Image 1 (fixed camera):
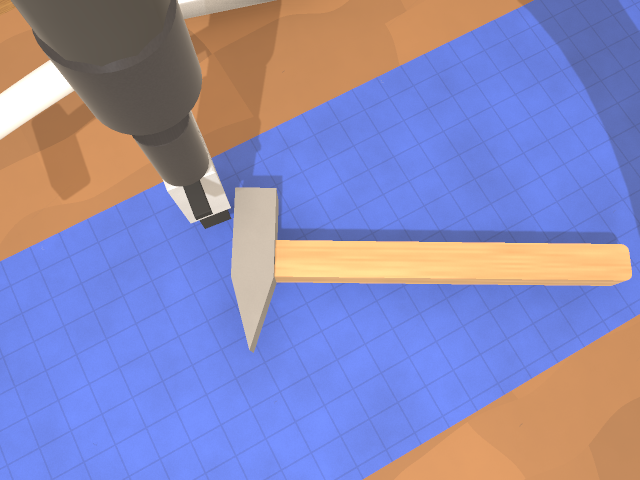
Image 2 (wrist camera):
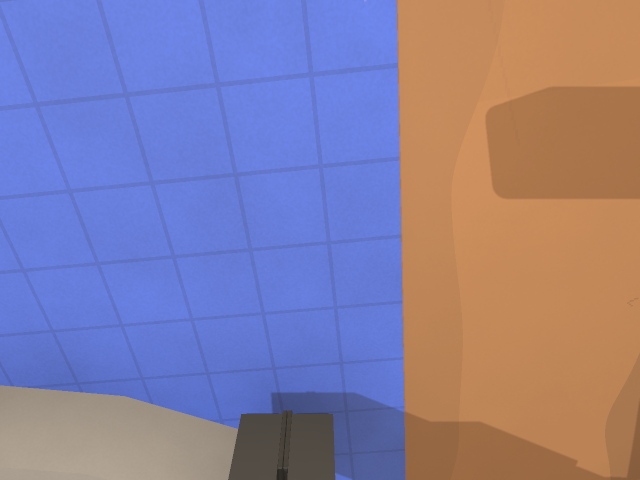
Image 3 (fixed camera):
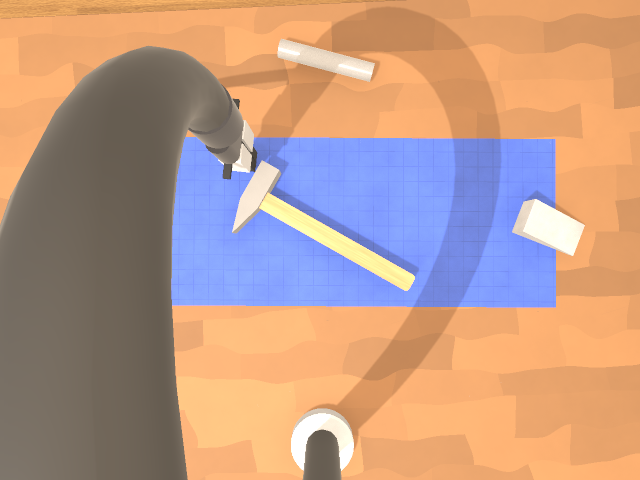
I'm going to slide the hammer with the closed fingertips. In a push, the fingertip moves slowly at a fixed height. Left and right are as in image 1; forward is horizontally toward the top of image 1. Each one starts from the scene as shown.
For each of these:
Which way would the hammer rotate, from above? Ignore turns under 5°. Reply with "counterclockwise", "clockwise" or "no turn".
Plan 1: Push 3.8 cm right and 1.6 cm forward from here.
clockwise
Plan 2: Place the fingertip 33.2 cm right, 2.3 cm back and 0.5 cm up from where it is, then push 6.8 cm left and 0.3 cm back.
no turn
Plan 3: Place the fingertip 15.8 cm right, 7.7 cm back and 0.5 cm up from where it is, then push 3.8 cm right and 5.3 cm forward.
counterclockwise
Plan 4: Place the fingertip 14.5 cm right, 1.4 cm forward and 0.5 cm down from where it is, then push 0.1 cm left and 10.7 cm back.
clockwise
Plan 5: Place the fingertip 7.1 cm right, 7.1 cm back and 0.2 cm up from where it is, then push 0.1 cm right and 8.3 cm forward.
counterclockwise
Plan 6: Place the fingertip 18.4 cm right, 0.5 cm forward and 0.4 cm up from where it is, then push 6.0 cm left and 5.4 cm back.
clockwise
